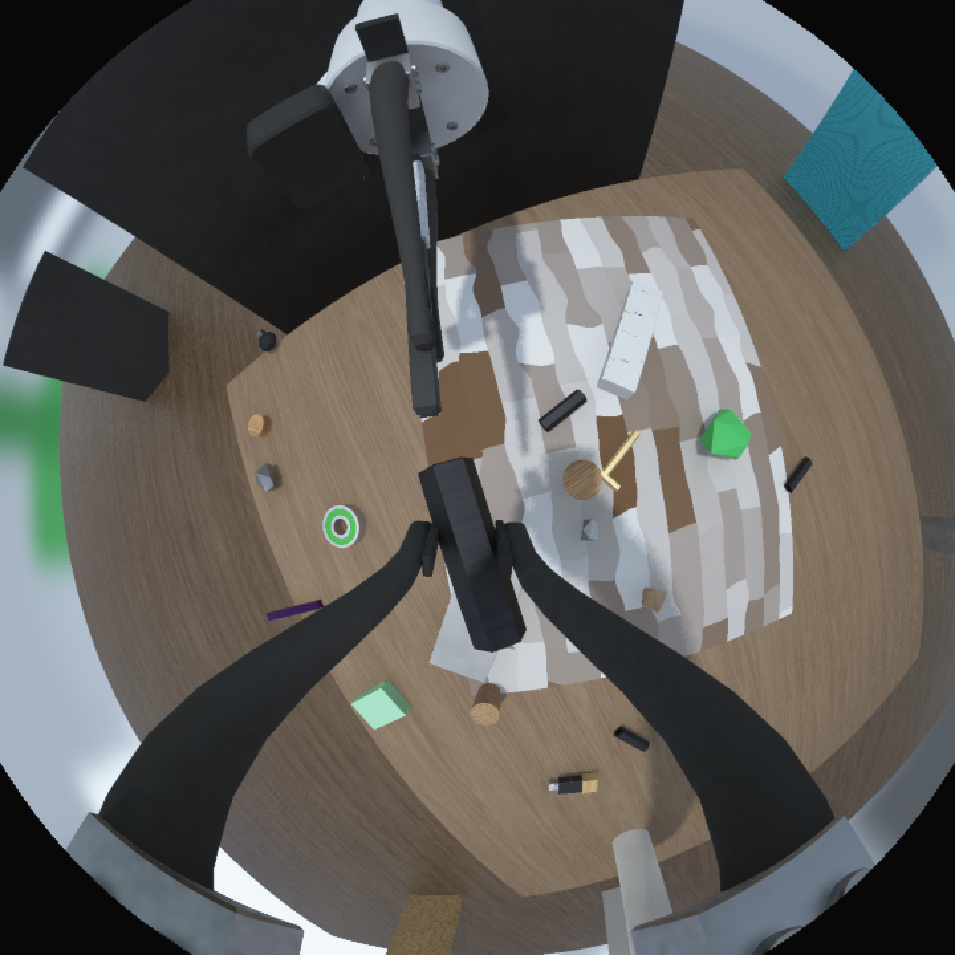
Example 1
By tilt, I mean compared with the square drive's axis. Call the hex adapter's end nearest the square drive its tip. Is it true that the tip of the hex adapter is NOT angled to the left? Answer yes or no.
no
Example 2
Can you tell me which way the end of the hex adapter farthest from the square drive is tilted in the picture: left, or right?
Right
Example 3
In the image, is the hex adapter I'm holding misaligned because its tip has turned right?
No
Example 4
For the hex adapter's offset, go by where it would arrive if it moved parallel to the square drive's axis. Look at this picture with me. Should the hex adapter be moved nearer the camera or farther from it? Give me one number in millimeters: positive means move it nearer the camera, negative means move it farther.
+4.8 mm
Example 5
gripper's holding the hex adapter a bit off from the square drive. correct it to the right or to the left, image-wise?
to the left
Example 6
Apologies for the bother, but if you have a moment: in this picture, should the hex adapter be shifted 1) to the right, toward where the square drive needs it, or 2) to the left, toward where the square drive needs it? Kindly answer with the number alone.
2
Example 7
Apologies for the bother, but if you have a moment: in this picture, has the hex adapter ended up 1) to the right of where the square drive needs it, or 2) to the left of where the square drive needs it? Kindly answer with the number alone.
1
